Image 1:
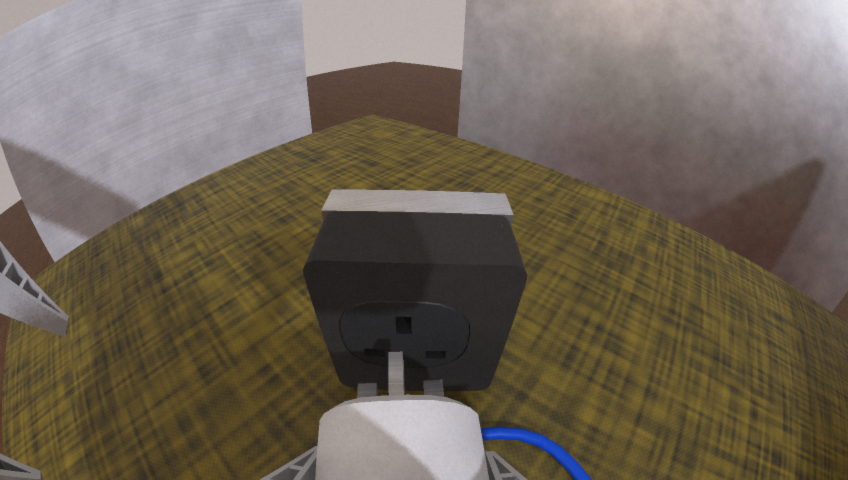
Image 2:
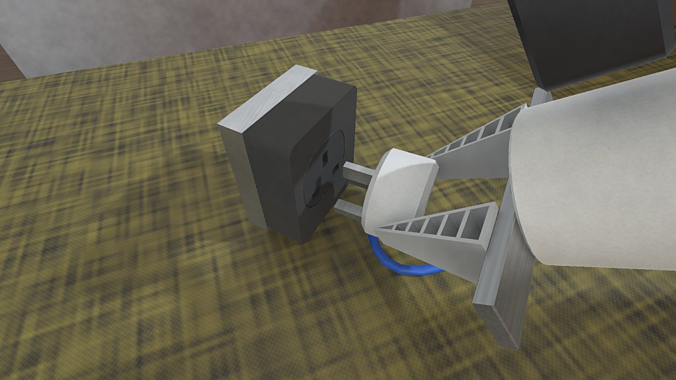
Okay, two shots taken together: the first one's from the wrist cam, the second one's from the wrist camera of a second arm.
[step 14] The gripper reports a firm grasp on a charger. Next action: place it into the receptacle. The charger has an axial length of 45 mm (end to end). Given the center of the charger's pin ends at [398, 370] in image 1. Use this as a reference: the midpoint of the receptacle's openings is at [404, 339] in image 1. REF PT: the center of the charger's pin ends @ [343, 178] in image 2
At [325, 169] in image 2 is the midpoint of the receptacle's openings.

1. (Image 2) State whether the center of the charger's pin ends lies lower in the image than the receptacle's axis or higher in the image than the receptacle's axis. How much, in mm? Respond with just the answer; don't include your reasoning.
1 mm lower
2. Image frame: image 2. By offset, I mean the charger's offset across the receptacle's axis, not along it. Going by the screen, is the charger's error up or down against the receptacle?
The error is down on the screen.
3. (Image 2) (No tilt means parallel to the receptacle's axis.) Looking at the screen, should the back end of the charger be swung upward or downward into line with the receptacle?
downward
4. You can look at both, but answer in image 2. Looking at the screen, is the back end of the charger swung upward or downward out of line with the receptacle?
upward
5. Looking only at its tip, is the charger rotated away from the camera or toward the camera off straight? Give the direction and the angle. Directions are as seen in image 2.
Toward the camera, 3°
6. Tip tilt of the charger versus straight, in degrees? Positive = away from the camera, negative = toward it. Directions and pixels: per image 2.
-3°
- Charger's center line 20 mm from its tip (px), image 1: [400, 428]
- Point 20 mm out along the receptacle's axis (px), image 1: [401, 391]
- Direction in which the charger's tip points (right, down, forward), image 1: [-0.08, -0.61, 0.79]
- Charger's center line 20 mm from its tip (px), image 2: [379, 190]
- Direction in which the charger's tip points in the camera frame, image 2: [-0.91, -0.31, 0.28]
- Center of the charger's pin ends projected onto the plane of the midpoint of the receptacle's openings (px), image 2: [324, 171]
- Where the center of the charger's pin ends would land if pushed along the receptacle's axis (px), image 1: [400, 339]
